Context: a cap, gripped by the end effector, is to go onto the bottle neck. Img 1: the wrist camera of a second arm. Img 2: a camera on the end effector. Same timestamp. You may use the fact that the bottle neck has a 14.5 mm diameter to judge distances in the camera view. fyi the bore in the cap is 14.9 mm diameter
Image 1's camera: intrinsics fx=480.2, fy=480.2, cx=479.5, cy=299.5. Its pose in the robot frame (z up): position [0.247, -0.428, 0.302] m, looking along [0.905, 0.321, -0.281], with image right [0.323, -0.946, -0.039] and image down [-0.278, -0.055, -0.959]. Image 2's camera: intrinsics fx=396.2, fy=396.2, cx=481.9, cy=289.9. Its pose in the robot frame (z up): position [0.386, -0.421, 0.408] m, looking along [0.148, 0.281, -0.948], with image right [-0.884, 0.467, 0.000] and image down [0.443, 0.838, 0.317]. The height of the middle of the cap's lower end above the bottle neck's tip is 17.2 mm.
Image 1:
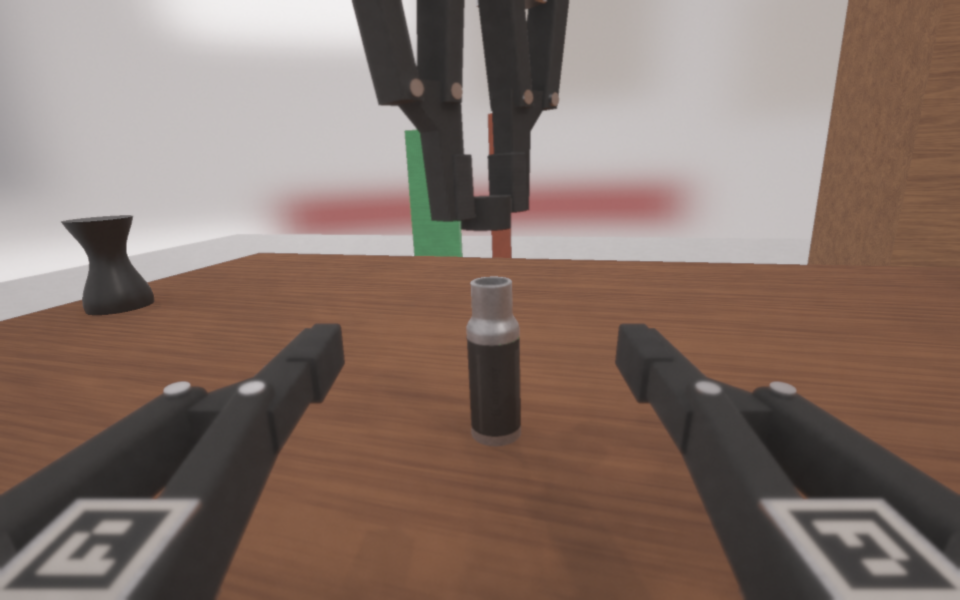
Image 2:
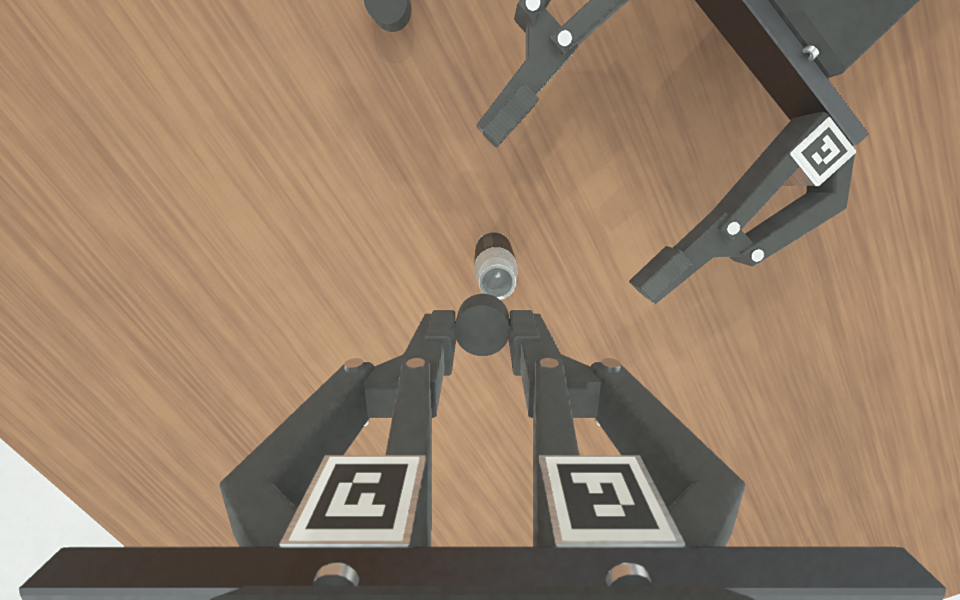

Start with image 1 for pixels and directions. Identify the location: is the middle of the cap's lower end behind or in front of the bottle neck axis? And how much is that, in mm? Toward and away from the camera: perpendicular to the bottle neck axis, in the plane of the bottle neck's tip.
9.3 mm behind

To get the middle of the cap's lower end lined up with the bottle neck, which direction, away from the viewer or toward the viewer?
toward

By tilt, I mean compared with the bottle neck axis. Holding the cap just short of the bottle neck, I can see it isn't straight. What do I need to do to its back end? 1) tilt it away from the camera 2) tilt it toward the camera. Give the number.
2

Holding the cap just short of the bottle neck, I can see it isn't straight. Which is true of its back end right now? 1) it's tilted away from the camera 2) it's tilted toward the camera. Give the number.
1
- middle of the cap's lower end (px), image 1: (485, 228)
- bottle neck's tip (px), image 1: (491, 281)
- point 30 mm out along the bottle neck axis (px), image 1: (488, 193)
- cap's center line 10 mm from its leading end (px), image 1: (485, 200)
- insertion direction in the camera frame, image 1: [0.04, 0.96, 0.28]
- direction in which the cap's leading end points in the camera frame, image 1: [0.02, 0.97, 0.24]
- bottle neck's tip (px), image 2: (497, 282)
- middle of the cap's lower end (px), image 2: (483, 317)
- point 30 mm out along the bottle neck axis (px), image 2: (500, 311)
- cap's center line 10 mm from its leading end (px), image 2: (482, 329)
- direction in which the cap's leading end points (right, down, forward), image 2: [0.04, -0.34, 0.94]
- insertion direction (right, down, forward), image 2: [0.00, -0.32, 0.95]
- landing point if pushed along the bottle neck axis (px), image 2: (483, 300)
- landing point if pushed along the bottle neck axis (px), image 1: (487, 275)

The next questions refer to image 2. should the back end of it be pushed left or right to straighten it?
right

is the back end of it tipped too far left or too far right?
left
